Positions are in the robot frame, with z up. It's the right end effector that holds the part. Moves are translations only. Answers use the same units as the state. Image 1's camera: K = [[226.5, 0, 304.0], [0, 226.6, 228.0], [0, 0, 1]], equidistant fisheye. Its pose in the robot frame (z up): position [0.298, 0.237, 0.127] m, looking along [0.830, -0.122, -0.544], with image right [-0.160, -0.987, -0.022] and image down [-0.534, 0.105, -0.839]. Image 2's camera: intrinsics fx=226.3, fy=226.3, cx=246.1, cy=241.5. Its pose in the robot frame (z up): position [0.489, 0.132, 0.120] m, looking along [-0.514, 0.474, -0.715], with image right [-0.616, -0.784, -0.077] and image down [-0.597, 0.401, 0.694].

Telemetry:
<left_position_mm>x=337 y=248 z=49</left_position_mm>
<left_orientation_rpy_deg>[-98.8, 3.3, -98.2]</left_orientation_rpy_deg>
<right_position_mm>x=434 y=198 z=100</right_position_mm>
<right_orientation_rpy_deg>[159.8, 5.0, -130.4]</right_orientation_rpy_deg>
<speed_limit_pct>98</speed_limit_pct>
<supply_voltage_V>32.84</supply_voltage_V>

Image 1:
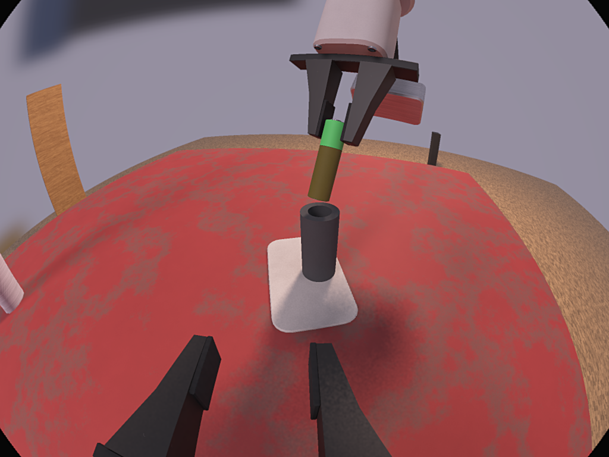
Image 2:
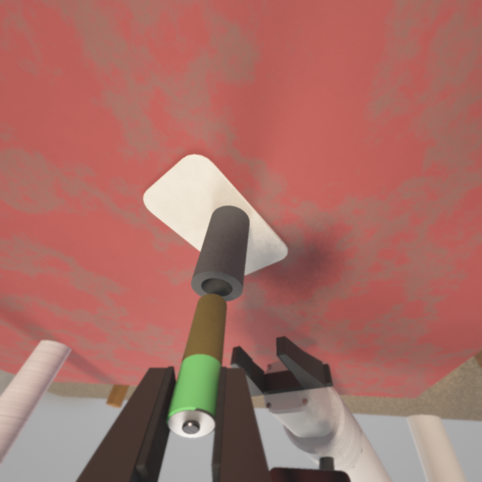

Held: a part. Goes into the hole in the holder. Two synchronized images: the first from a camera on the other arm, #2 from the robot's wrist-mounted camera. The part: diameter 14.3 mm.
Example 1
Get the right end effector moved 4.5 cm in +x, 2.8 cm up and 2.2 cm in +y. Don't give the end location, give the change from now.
x=45 y=22 z=28
